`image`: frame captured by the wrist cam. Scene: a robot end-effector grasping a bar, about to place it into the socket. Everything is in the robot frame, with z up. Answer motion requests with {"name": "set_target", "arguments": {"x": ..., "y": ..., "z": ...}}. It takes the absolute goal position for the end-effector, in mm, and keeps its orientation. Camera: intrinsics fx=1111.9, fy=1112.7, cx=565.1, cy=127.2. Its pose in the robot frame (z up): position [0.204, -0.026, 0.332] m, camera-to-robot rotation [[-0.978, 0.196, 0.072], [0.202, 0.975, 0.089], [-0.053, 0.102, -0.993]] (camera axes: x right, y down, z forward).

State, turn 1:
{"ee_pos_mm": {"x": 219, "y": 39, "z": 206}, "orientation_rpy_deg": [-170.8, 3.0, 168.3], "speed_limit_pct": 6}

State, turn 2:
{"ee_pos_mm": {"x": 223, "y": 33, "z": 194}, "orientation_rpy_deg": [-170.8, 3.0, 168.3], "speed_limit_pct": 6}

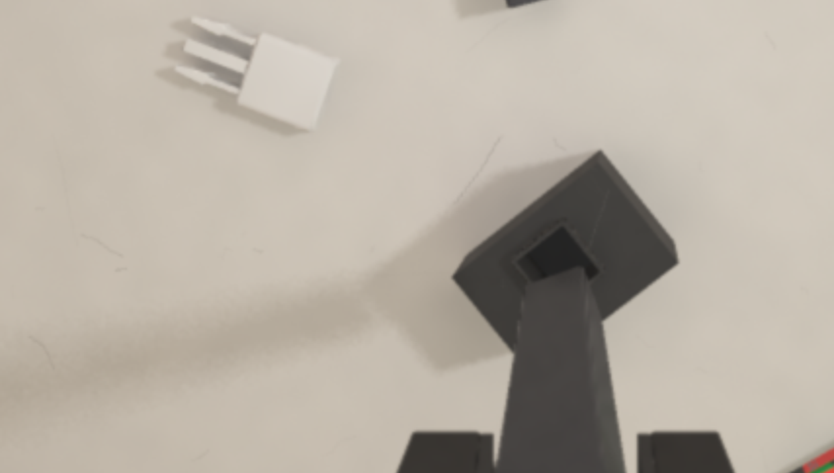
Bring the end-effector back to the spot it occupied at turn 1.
{"name": "set_target", "arguments": {"x": 219, "y": 39, "z": 206}}
